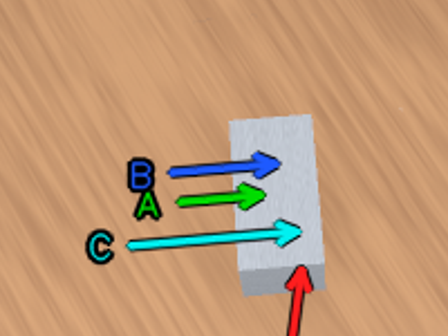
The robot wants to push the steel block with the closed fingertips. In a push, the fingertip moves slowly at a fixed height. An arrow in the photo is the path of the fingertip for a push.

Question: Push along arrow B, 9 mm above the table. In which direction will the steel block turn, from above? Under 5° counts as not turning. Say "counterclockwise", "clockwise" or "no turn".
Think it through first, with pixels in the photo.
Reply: The push goes from (172, 172) to (275, 164).
In the photo, it goes mostly right.
The center of mass is at (277, 205). Projected to the push's height, it's at (278, 212).
The push's line passes above the center of mass.
Pushing right, above the center of mass, turns it clockwise.
Answer: clockwise
